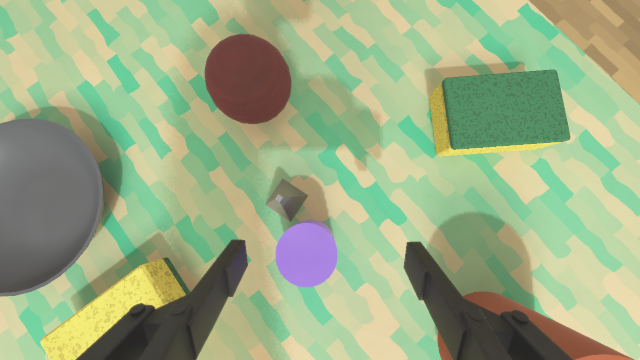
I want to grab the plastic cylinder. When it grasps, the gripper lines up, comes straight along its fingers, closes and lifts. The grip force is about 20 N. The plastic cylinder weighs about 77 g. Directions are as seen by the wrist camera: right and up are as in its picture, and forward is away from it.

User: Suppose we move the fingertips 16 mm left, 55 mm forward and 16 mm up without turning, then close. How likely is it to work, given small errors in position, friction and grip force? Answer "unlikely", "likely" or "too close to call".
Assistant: unlikely
